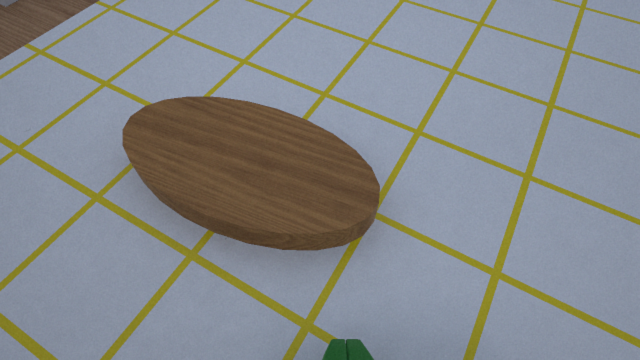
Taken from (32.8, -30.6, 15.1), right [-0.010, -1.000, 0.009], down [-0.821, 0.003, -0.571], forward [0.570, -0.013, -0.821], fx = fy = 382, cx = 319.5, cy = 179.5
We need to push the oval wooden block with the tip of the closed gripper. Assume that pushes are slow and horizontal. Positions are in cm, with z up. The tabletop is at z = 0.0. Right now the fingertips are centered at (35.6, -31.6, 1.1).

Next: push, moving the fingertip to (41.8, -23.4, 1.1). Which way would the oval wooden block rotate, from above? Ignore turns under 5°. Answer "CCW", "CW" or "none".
none

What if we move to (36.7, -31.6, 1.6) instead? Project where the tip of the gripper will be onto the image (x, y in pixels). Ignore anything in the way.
(345, 309)

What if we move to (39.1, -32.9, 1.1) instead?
(372, 250)

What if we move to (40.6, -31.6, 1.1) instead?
(339, 216)
